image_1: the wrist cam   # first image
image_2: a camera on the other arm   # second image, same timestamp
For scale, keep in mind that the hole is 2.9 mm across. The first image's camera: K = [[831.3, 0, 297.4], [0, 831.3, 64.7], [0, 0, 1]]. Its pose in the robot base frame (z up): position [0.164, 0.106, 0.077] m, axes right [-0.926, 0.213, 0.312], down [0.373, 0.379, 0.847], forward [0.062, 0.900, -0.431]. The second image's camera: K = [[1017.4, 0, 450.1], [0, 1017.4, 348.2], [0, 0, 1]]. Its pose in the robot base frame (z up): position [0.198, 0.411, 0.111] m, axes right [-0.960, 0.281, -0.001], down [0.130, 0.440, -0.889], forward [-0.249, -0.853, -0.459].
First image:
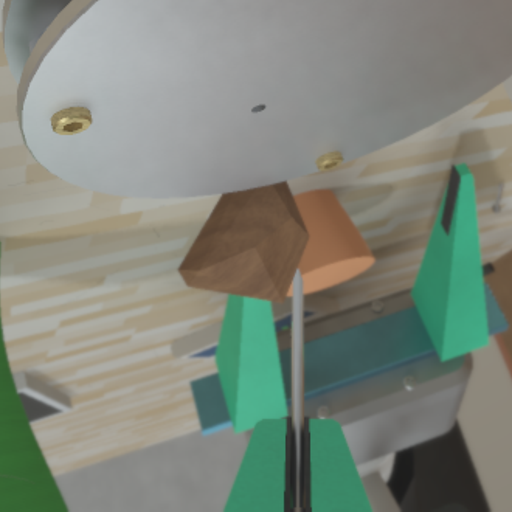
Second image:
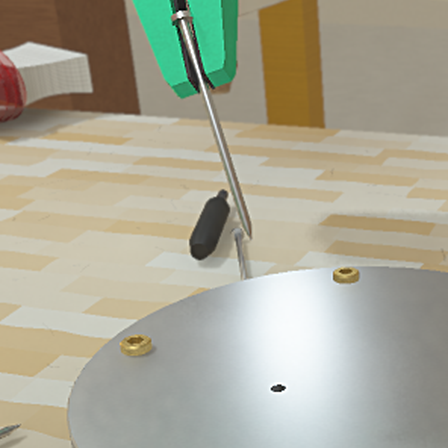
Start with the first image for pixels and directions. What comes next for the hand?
Swing the held object's tail end 14 deg to the right and 31 deg further from the camera, pivoting on its tip. Move the held object 2 mm to the right. Then slide it straight in.
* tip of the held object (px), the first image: (297, 269)
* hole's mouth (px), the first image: (258, 108)
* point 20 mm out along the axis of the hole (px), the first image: (292, 210)
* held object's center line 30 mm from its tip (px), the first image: (297, 439)
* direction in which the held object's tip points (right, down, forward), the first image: [0.00, -0.56, 0.83]
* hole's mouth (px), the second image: (278, 388)
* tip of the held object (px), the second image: (251, 240)
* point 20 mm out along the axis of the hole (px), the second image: (269, 290)
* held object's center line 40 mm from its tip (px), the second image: (183, 22)
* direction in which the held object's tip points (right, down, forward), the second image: [0.30, 0.95, -0.03]
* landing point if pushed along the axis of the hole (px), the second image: (265, 389)
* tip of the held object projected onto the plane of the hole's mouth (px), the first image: (246, 112)

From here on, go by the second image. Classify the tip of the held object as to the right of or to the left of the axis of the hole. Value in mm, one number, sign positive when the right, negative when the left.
-2
